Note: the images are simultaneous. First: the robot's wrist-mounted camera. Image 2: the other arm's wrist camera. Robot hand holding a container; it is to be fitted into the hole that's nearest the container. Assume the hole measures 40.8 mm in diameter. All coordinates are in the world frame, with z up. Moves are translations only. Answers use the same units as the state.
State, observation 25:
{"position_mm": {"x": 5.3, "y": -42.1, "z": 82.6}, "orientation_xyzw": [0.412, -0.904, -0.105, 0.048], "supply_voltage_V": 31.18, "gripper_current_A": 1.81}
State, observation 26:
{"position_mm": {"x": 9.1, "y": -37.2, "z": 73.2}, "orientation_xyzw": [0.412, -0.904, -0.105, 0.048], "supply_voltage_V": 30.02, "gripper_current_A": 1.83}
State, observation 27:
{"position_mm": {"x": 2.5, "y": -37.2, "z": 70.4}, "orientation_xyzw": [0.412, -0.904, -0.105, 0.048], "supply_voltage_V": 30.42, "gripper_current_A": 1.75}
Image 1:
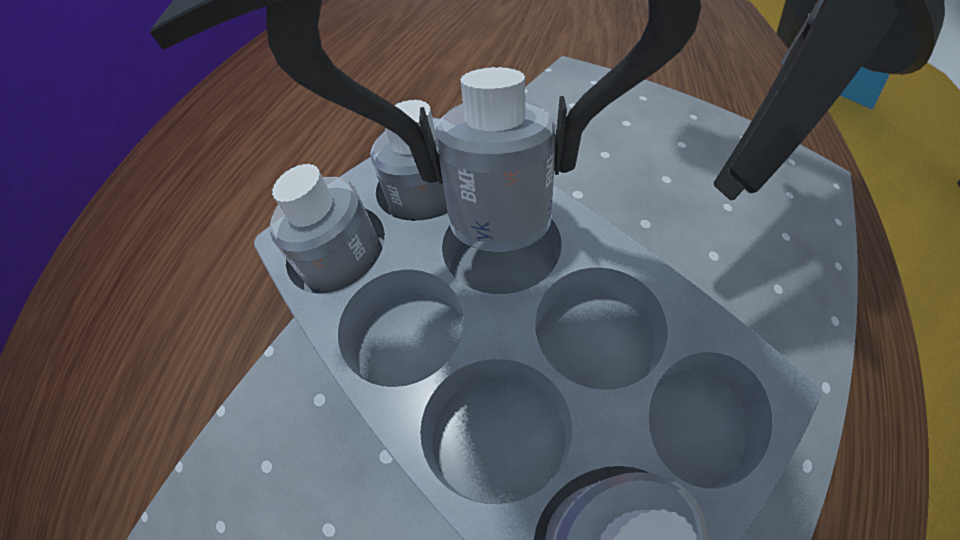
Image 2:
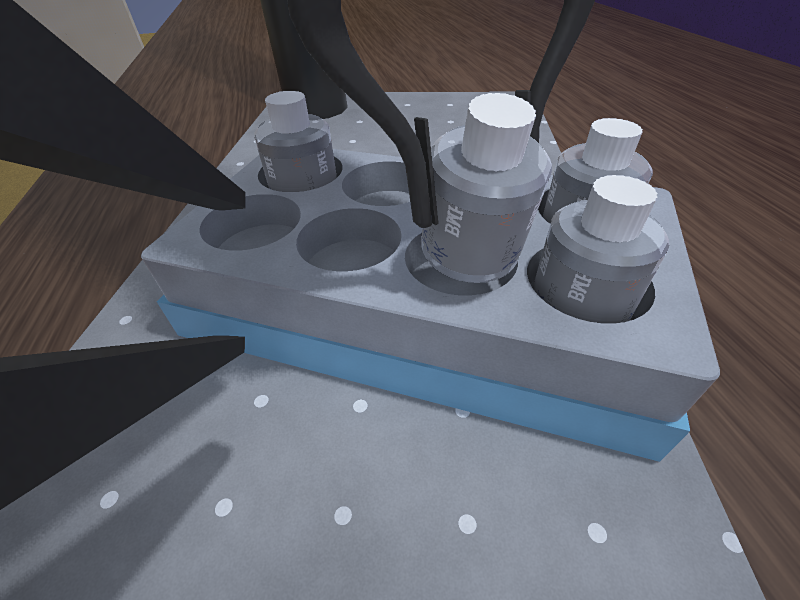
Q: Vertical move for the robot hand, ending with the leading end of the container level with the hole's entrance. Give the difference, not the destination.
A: {"x": 0.0, "y": 0.0, "z": -6.3}
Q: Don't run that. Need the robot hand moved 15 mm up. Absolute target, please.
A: {"x": 2.5, "y": -37.2, "z": 85.4}
